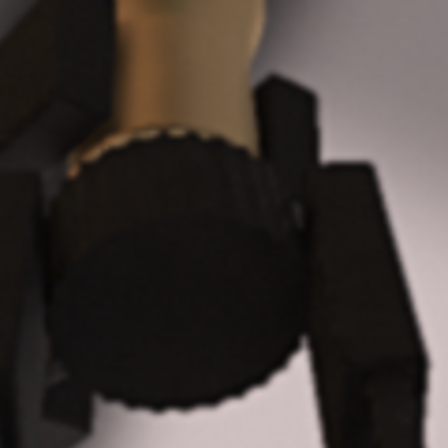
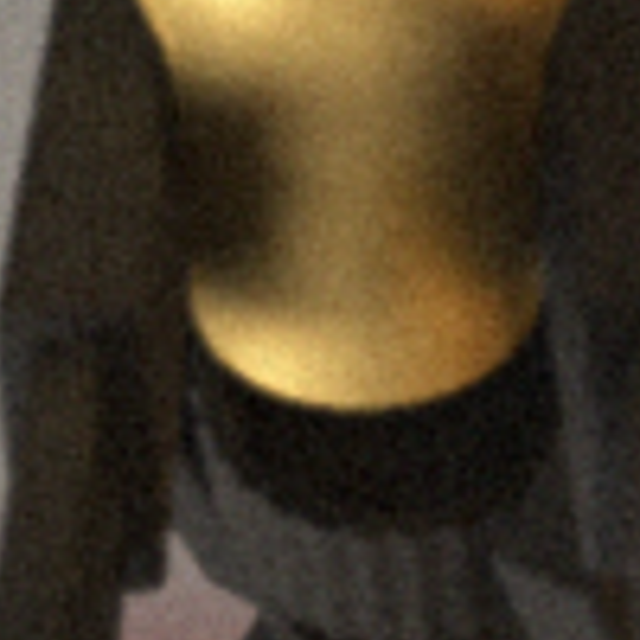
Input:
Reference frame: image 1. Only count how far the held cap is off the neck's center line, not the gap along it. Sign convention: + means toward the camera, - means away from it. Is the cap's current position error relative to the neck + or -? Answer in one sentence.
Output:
The error is +.

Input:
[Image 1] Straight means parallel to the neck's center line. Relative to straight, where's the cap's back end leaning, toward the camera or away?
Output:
It's leaning toward the camera.

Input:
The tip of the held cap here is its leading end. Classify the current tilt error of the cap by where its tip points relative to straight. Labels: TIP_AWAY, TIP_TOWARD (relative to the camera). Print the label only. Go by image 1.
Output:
TIP_AWAY

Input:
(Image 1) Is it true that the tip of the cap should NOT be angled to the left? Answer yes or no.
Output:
yes

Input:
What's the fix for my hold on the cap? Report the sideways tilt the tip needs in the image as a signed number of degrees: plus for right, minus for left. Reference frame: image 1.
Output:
4°
